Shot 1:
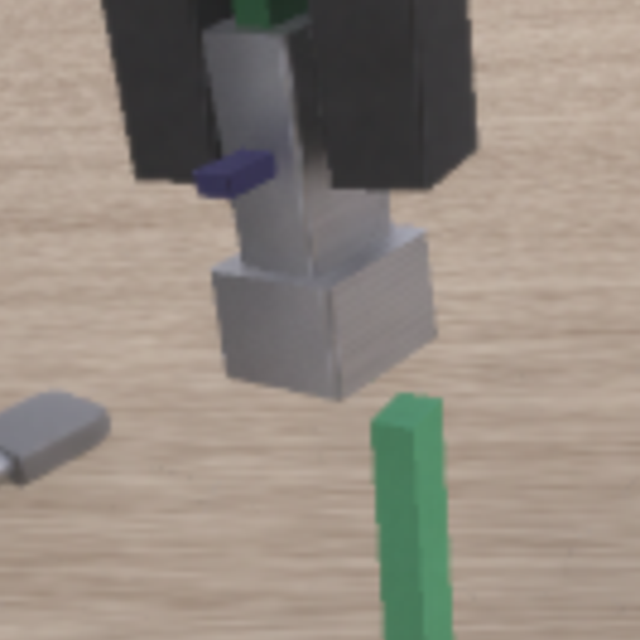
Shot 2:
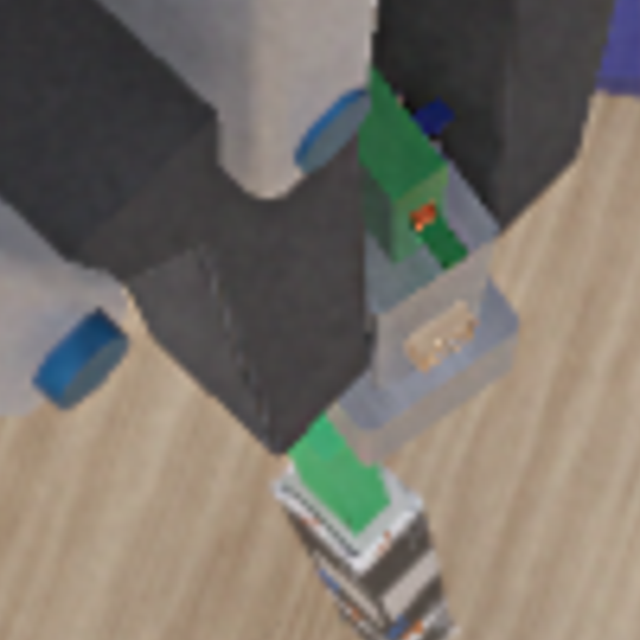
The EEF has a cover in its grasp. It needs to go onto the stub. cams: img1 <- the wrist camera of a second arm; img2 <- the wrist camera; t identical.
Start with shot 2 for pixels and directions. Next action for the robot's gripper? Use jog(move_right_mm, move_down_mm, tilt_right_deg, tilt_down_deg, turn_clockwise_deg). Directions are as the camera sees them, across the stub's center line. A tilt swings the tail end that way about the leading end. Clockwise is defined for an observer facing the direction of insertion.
jog(-5.1, 5.2, -2, 3, -10)

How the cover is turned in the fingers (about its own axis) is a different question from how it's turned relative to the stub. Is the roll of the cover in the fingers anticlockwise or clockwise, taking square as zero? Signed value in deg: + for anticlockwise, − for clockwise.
-10
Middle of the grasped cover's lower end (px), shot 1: (331, 357)
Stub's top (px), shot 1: (406, 409)
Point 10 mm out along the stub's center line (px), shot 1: (400, 309)
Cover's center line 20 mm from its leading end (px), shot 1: (305, 155)
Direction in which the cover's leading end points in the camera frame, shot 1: [0.17, 0.95, 0.26]
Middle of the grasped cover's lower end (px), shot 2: (379, 330)
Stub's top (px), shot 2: (313, 411)
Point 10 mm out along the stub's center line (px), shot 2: (302, 383)
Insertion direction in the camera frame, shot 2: [0.04, 0.11, 0.99]
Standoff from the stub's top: 4 mm
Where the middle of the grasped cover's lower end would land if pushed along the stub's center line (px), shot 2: (381, 342)
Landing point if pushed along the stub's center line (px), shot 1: (334, 397)
